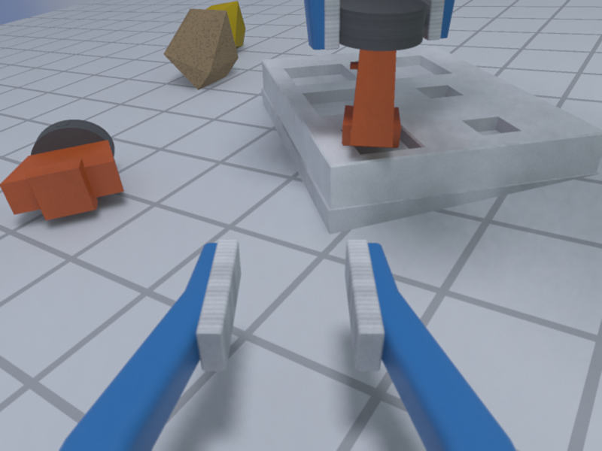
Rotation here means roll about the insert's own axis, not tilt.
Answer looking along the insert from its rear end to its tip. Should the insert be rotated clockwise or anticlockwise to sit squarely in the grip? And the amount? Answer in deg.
Anticlockwise, 20°
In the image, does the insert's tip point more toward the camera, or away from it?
Away
